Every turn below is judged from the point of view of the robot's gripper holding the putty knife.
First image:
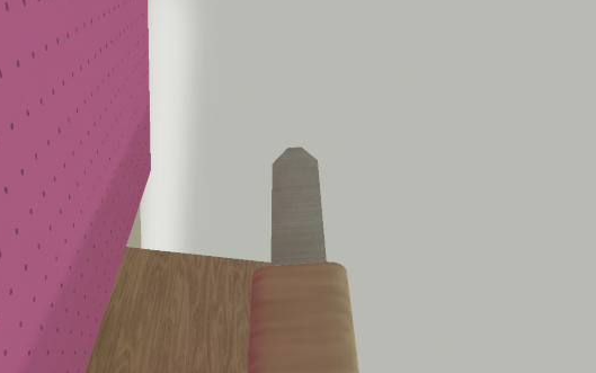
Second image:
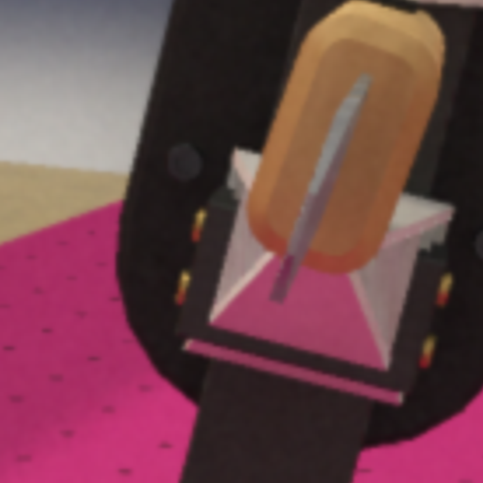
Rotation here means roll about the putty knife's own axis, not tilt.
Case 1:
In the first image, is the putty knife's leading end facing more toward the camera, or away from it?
away
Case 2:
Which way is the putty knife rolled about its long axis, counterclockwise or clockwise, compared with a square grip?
counterclockwise
